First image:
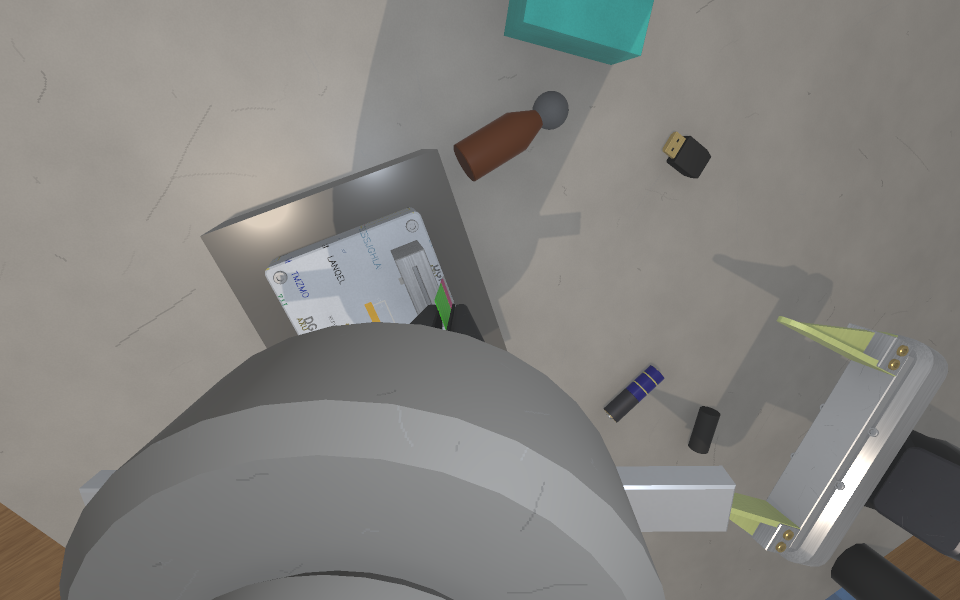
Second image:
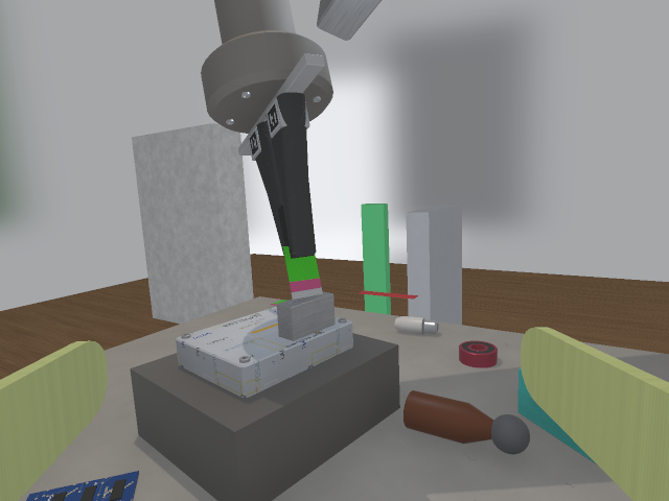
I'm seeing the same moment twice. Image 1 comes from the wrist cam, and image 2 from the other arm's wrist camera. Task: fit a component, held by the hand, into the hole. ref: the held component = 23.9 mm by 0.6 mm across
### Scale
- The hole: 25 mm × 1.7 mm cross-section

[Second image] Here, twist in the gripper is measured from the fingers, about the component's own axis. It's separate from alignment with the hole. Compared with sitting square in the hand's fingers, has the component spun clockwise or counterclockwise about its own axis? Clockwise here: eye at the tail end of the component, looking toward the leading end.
counterclockwise

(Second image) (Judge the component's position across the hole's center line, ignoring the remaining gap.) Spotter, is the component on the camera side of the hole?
Yes

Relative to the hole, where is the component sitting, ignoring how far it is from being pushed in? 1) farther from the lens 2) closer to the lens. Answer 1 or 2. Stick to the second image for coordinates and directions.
2

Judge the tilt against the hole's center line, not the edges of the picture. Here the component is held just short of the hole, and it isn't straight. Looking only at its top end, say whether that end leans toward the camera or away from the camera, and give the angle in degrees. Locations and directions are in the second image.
Away from the camera, 16°

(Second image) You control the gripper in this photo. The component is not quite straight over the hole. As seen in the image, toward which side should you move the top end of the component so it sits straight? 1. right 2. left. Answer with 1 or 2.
1
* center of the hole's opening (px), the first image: (425, 293)
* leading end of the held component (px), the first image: (452, 301)
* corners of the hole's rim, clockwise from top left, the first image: (412, 267), (416, 266), (437, 317), (433, 318)
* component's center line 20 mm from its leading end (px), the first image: (448, 318)
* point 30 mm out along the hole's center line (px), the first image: (438, 317)
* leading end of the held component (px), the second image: (308, 296)
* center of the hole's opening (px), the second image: (305, 298)
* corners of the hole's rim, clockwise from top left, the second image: (289, 302), (319, 293), (321, 294), (291, 303)
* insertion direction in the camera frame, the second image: [0.05, 0.99, 0.15]
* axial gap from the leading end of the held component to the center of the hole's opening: 4 mm
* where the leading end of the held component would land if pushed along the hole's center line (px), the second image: (308, 303)
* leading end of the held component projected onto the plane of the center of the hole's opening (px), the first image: (450, 298)

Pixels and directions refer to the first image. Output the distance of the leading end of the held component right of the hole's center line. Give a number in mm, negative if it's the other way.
11
